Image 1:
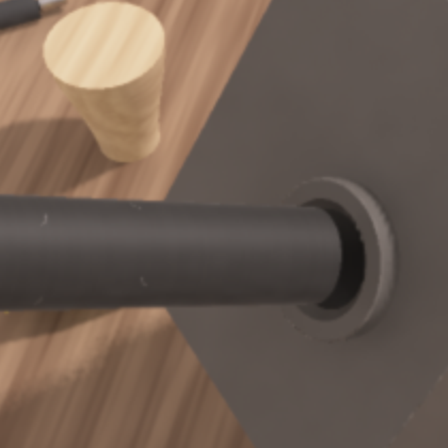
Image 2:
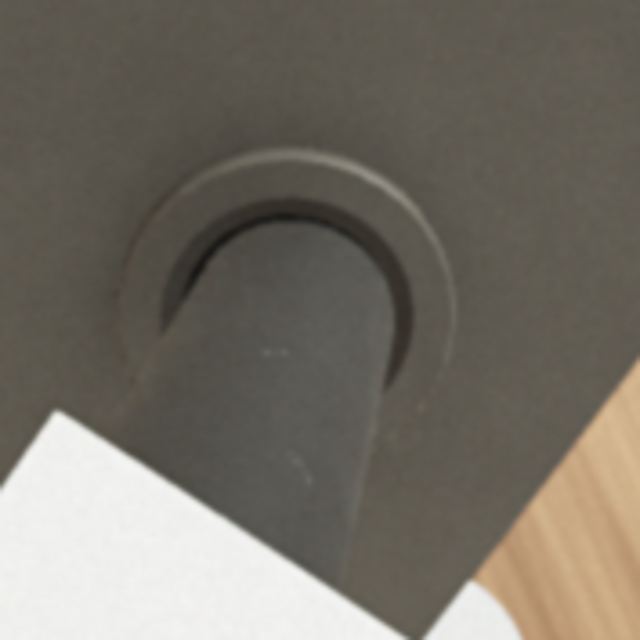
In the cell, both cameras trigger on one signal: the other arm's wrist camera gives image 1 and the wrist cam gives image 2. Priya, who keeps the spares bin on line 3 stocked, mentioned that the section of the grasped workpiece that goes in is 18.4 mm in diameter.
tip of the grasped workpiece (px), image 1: (312, 255)
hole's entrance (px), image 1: (321, 259)
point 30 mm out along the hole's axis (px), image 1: (198, 268)
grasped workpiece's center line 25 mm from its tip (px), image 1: (195, 254)
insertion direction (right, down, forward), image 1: [0.69, -0.01, 0.72]
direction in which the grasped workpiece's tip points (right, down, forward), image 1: [0.80, 0.04, 0.60]
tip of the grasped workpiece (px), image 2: (293, 319)
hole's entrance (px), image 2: (287, 320)
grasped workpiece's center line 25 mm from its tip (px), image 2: (258, 405)
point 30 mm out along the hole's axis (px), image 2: (312, 435)
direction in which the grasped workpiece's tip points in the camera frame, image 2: [0.15, -0.49, 0.86]
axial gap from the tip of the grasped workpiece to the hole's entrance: 2.9 mm
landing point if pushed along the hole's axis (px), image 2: (291, 310)
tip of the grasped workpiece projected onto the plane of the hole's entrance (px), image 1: (322, 254)

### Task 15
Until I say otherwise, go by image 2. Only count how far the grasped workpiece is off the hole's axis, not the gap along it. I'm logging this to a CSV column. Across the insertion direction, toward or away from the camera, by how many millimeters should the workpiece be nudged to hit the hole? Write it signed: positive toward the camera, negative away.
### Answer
-0.9

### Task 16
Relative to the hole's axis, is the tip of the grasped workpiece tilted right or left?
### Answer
right

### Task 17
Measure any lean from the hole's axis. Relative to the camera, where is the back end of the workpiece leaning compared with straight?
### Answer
Toward the camera

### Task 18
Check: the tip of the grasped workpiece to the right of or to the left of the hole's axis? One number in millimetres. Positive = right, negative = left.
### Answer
0.5

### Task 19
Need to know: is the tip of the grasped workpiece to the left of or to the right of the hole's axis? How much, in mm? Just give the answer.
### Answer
right, 0.5 mm

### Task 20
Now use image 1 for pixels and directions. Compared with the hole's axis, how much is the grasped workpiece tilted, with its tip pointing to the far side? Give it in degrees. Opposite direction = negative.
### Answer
-9

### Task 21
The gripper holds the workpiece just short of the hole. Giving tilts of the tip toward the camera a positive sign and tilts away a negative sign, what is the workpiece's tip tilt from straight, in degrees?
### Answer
+9°

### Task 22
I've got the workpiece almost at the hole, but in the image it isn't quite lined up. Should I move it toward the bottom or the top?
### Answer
bottom
